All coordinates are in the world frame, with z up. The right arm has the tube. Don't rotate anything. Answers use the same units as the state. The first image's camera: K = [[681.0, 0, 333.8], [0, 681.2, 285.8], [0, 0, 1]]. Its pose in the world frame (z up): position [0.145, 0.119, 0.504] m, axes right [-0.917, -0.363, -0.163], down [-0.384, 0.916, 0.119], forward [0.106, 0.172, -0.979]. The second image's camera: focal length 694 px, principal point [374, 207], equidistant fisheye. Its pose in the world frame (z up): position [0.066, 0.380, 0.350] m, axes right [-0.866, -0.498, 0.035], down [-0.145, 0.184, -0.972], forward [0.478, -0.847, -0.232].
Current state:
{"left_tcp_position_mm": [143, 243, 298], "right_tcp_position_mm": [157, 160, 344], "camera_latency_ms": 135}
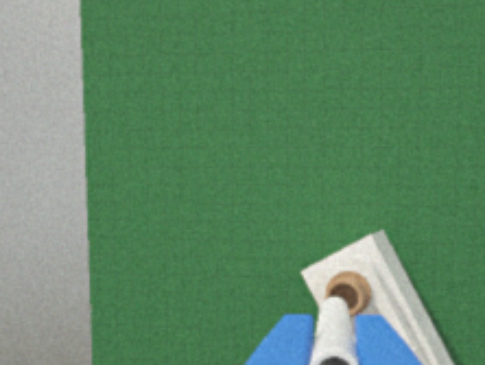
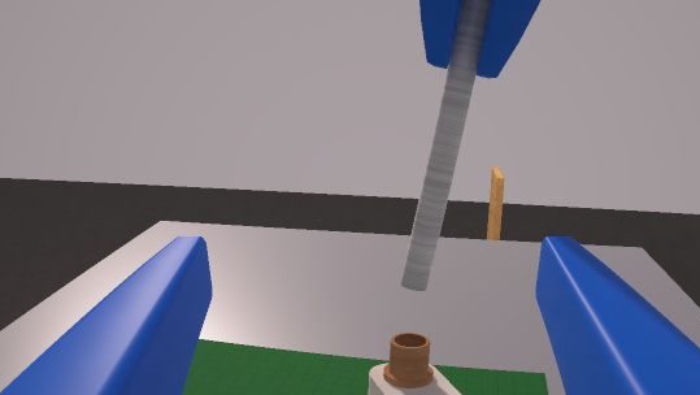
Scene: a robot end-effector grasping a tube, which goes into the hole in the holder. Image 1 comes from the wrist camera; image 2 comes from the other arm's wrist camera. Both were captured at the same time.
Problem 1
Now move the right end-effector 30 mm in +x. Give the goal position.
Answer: [187, 160, 344]
